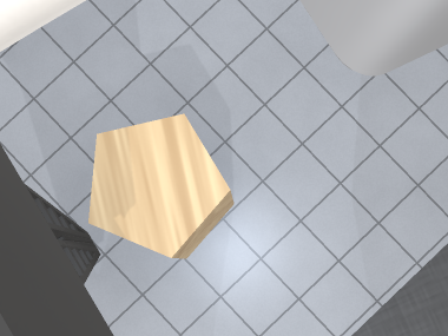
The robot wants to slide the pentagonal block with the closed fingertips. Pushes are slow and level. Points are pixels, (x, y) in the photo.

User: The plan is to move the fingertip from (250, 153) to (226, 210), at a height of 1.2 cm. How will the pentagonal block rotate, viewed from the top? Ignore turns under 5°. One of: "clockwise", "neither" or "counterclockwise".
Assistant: clockwise
